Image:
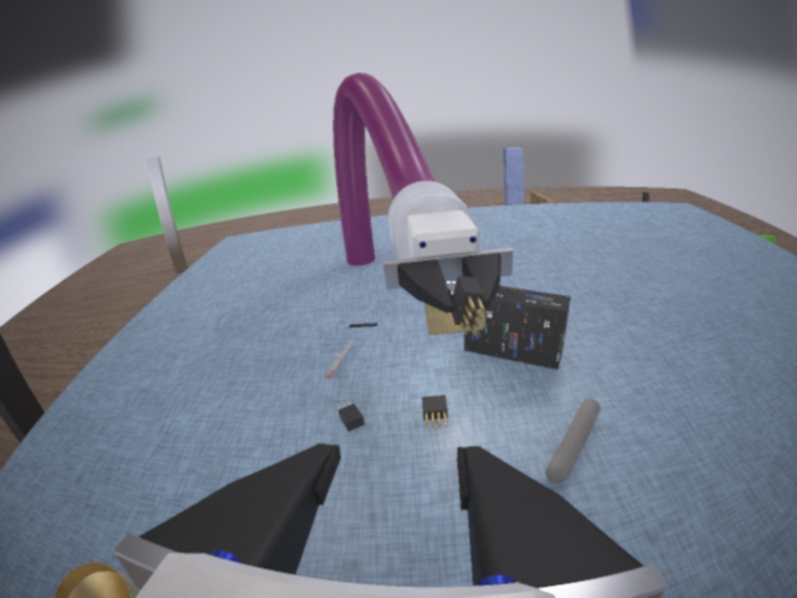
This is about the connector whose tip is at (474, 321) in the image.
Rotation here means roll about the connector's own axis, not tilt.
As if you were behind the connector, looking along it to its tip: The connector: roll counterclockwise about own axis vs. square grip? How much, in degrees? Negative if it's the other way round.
15
